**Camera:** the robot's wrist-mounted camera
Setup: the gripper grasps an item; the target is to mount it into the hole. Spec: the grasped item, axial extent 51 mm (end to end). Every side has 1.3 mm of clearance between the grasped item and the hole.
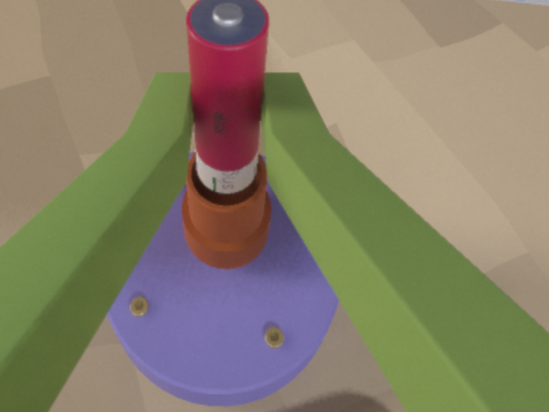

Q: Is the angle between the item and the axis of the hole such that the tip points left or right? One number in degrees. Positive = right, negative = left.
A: 0
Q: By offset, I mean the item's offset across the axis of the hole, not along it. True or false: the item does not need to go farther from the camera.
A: True
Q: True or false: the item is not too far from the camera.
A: False
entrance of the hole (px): x=226, y=172
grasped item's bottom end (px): x=226, y=166
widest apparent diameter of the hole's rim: 71 px
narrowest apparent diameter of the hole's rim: 63 px
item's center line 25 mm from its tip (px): x=227, y=104
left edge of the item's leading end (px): x=197, y=166
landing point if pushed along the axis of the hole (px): x=226, y=168
